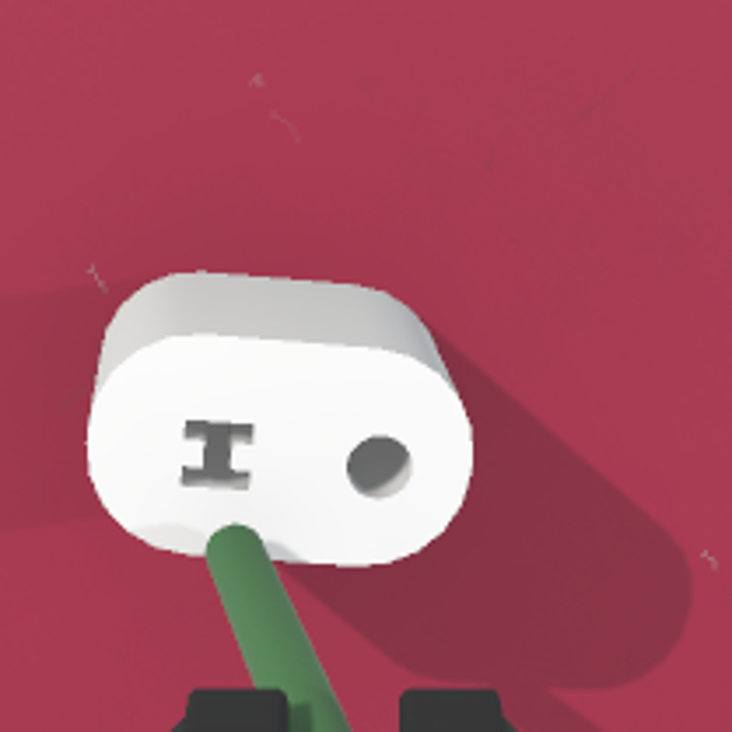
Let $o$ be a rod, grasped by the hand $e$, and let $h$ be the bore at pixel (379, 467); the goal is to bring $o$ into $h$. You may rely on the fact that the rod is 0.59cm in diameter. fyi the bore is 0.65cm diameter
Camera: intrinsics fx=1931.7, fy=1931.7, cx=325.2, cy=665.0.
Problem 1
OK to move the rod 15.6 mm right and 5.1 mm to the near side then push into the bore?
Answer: Not yet. Tilt the rod's rear end 7° left, pivoting on its tip. Then make that move, and push it straight in.
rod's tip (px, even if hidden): (233, 549)
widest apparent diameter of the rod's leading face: 43 px
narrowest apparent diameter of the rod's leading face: 39 px
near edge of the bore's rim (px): (374, 436)
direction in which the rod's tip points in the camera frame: [-0.19, -0.39, 0.90]
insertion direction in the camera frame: [-0.06, -0.40, 0.91]
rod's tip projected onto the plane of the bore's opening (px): (233, 541)
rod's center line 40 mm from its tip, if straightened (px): (243, 721)
